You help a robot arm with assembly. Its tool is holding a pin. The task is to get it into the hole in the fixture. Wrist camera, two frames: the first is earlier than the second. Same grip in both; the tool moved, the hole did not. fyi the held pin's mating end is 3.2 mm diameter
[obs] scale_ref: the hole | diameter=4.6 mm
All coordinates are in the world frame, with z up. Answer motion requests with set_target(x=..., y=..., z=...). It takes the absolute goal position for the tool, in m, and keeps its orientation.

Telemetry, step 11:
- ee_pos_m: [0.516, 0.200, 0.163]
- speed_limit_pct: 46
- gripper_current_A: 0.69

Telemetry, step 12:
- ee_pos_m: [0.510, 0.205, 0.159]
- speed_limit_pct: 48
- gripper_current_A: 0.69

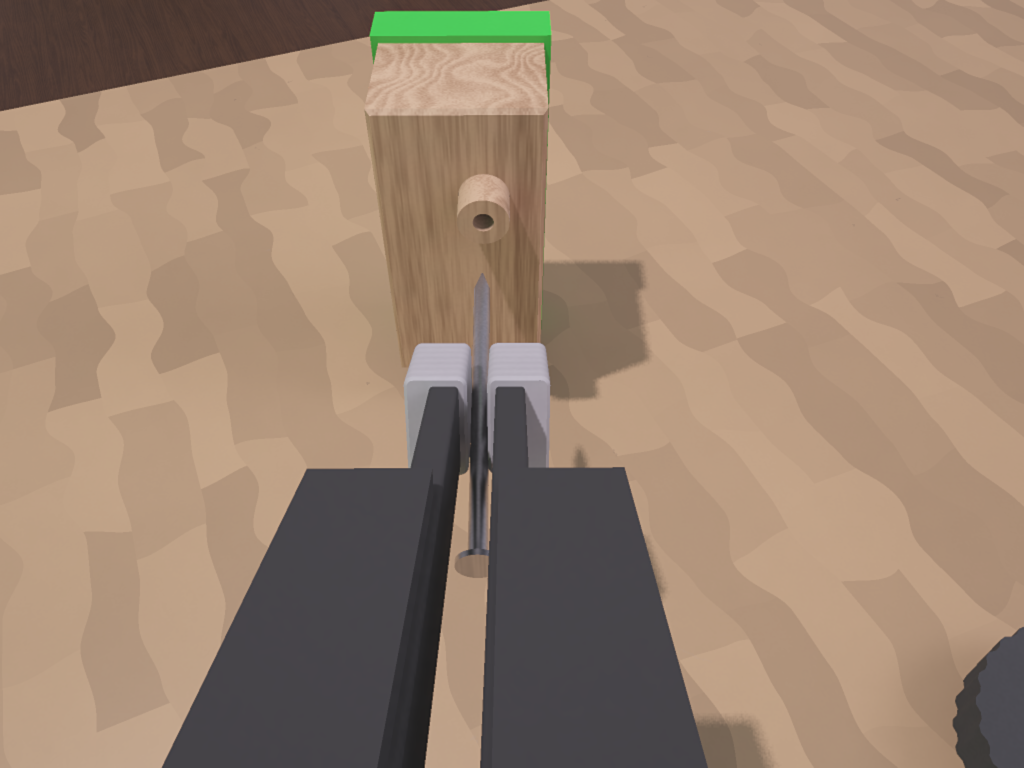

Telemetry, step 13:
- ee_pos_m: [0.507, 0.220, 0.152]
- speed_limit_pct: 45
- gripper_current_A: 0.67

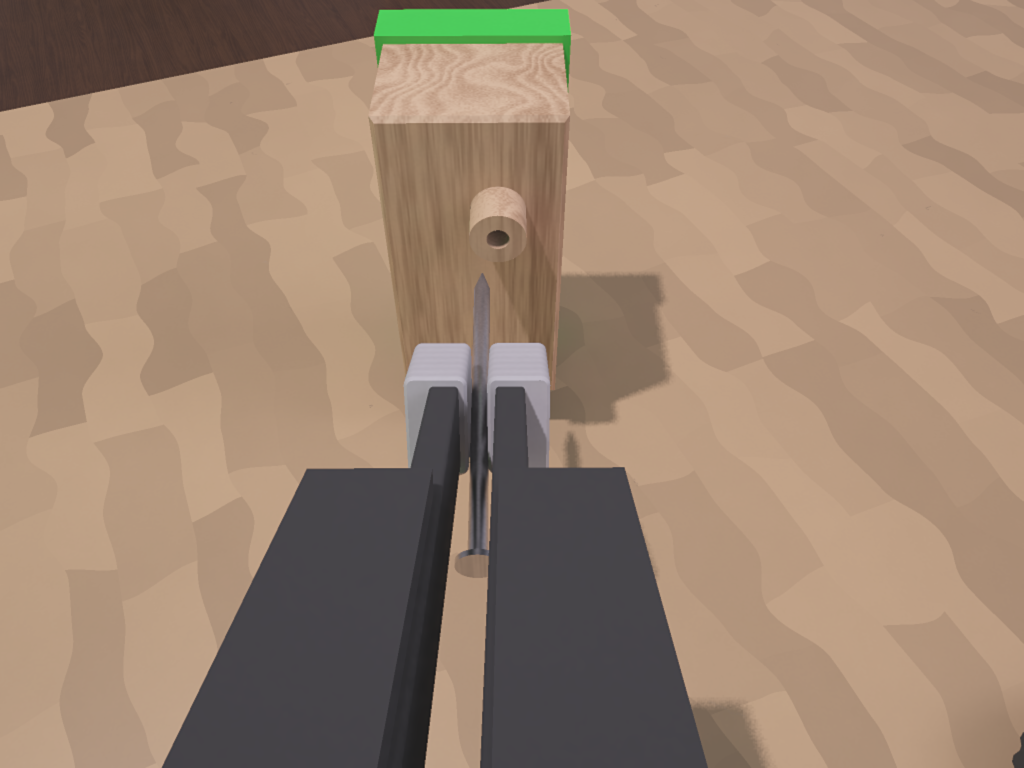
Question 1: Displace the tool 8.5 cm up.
set_target(x=0.507, y=0.220, z=0.237)
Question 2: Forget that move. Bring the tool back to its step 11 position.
set_target(x=0.516, y=0.200, z=0.163)
